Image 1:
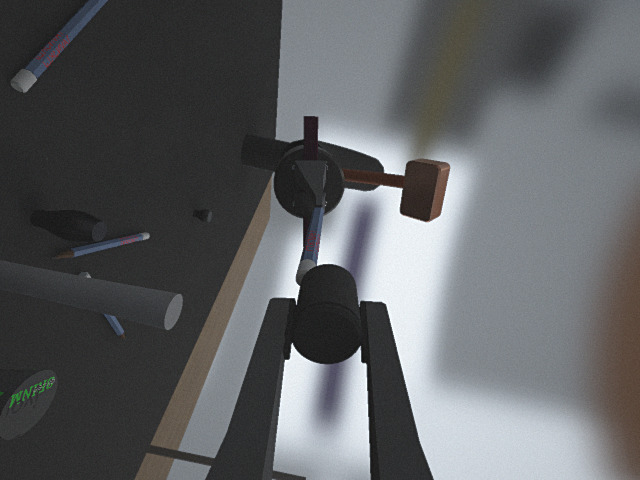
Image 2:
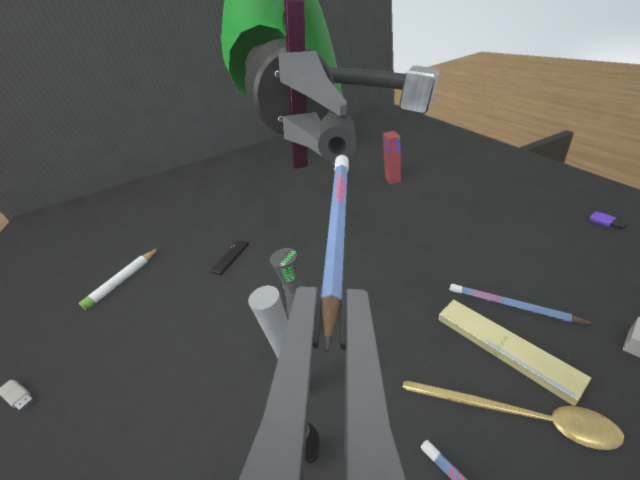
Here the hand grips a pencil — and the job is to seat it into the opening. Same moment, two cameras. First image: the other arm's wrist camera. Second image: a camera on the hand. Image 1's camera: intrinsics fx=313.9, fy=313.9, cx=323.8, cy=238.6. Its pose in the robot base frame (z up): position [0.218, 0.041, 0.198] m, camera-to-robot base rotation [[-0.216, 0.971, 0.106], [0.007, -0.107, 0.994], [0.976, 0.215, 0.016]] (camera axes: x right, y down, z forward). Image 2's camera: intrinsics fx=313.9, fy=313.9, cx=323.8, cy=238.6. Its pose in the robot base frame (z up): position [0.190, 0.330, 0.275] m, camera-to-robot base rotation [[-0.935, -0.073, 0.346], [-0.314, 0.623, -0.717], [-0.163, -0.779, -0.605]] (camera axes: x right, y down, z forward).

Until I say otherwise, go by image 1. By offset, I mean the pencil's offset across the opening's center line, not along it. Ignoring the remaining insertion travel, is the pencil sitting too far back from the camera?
No.

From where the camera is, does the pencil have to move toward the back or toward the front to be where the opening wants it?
back

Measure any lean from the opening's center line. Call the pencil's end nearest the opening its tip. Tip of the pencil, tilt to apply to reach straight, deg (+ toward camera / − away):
-2.0°

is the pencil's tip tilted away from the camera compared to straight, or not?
no

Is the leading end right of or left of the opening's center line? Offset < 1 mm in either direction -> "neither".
left

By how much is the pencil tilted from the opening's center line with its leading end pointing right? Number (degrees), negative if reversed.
-0.3
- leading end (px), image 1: [305, 280]
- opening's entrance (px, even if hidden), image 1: [328, 289]
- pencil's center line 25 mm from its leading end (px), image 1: [309, 255]
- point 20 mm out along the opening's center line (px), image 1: [329, 266]
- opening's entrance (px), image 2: [337, 145]
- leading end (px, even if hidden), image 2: [342, 160]
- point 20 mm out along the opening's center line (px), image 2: [336, 161]
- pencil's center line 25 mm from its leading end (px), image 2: [340, 181]
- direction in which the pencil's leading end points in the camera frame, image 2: [0.08, -0.64, 0.76]
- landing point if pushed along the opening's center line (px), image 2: [342, 160]
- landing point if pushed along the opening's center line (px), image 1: [304, 280]
